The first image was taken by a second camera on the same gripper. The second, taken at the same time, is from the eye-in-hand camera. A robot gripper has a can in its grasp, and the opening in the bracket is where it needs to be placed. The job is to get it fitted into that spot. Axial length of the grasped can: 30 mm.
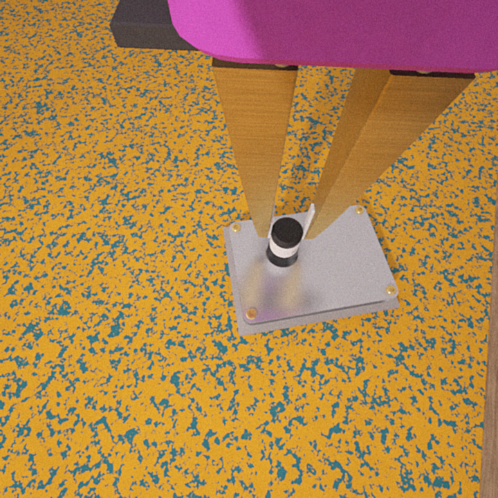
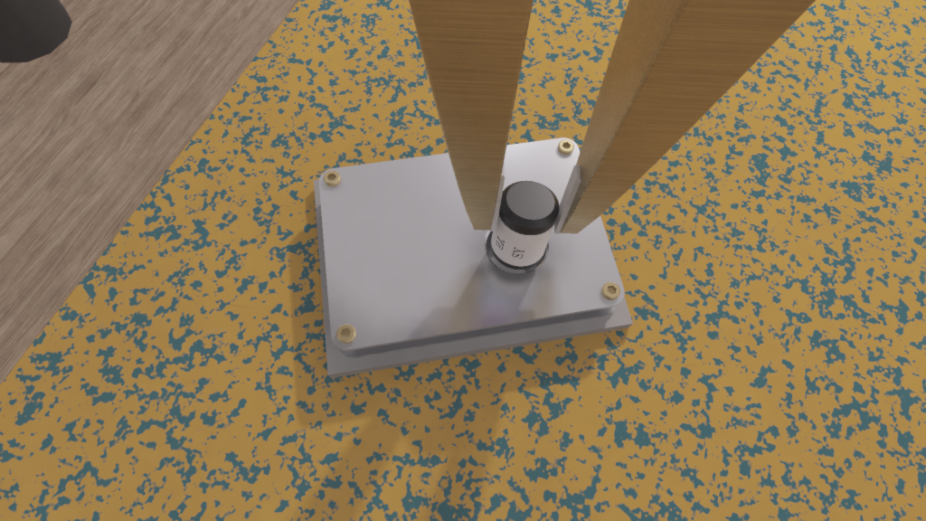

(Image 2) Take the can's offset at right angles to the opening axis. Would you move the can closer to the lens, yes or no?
No
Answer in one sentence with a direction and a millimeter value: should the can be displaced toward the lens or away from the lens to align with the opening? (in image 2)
It should be displaced 3.5 mm away from the lens.
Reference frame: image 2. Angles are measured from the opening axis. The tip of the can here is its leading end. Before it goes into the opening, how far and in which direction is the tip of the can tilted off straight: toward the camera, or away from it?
8° toward the camera
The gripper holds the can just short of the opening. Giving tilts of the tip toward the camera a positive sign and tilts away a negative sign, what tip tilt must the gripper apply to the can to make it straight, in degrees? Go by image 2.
-8°
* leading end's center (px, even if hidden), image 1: (283, 245)
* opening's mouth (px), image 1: (282, 251)
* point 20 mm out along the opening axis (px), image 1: (286, 239)
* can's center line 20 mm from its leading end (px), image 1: (286, 236)
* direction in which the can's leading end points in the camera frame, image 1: [0.02, 0.29, 0.96]
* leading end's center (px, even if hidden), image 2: (516, 249)
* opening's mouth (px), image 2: (516, 244)
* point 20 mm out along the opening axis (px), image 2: (523, 219)
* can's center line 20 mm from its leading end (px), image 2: (525, 218)
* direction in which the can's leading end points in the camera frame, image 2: [-0.07, 0.53, 0.84]
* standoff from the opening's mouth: 2.8 mm
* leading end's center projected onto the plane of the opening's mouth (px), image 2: (515, 252)
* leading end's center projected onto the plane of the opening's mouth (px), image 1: (283, 247)
